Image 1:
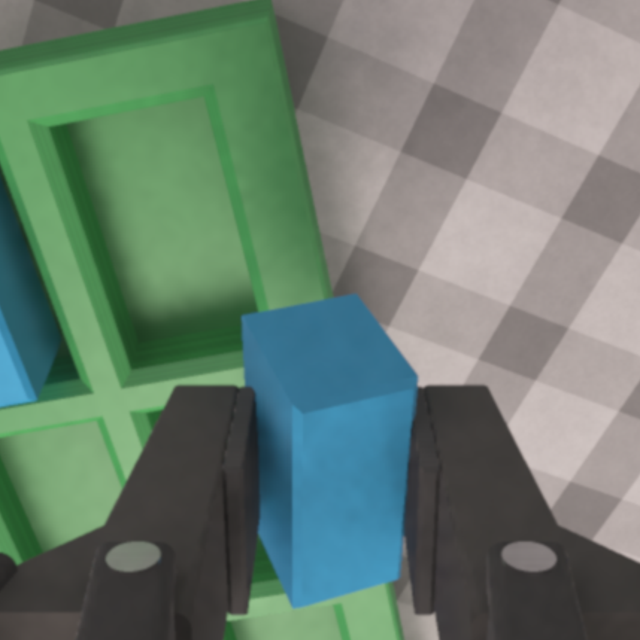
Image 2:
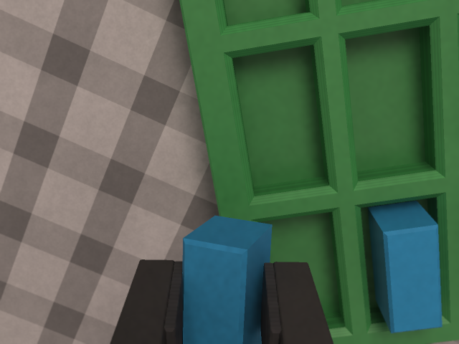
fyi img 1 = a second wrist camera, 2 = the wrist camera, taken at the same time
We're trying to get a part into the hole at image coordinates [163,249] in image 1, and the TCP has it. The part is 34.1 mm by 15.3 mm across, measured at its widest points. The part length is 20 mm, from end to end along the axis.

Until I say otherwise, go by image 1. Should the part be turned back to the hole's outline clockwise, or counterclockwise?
counterclockwise

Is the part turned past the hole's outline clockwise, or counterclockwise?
clockwise

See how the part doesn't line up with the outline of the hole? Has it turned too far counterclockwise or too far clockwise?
clockwise

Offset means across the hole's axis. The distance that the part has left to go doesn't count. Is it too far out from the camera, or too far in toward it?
Too far out from the camera, 9 mm.

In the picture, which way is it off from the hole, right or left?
right

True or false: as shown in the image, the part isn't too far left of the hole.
True

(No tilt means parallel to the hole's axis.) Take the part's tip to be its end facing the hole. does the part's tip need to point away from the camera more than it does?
yes

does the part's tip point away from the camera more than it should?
no

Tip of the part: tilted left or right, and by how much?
Left by 20°

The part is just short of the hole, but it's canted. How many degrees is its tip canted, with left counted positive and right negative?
+20°
